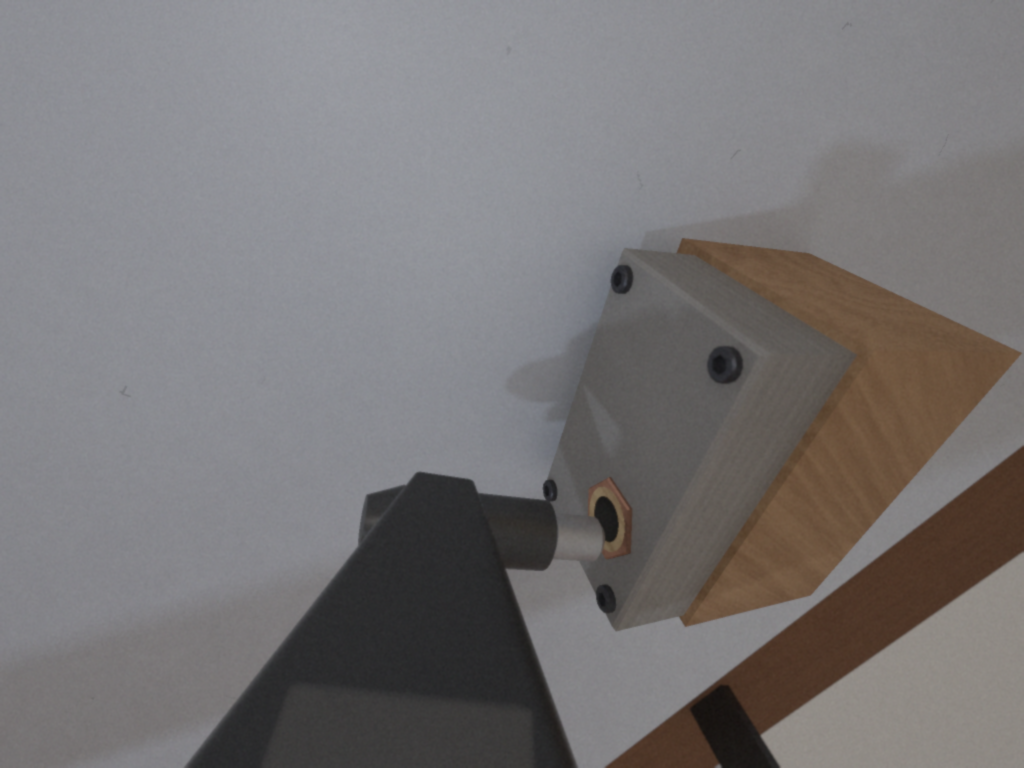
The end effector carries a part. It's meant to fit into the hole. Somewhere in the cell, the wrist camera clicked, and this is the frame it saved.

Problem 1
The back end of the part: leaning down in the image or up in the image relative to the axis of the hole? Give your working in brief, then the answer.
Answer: Leading end at (597, 539)
50 mm back along its center line: (378, 521)
If it were straight, that would be at (376, 573)
The difference has a component of 51.3 px up in the image
At about 5.28 px/mm, that's 51.3 / 5.28 = 9.7 mm
Its back end leans asin(9.7 / 50) = 11° that way, so its leading end points down in the image
So: Up
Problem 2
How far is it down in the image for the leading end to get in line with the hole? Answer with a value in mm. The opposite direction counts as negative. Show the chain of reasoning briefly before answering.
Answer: Leading end at (597, 539), hole at (606, 518)
Gap along the axis ≈ 3.8 mm
Pushed straight in, it lands at (610, 537)
Its miss has a component of 18.7 px down in the image
Scale that way ≈ 4.41 px/mm
Offset = 18.7 / 4.41 = 4.2 mm
So: -4.2
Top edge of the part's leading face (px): (596, 523)
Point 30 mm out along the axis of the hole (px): (487, 535)
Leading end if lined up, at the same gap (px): (592, 520)
